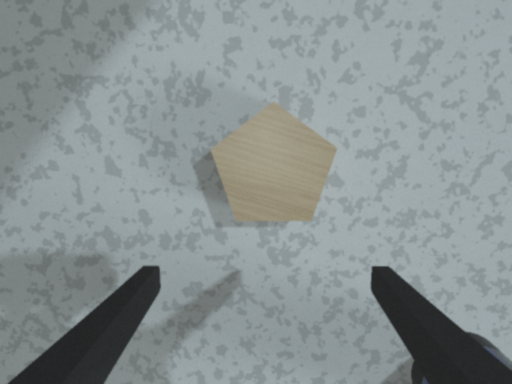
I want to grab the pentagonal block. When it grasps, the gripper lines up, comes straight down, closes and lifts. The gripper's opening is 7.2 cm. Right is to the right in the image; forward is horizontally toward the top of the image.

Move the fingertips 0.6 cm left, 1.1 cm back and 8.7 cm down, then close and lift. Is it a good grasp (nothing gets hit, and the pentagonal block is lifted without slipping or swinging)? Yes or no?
No
